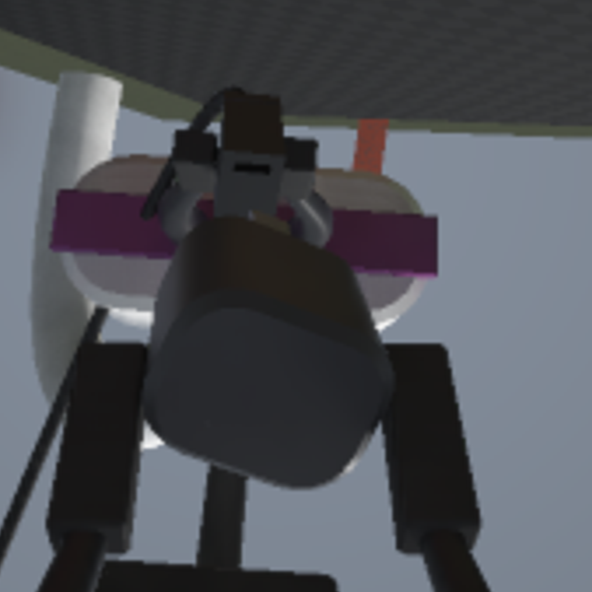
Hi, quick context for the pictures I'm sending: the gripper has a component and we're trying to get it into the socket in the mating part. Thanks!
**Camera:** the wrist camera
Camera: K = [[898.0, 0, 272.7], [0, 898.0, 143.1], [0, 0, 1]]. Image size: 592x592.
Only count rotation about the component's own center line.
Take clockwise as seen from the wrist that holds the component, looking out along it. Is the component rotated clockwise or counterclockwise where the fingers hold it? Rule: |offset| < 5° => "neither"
clockwise
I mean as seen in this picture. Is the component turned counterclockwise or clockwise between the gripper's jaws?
clockwise
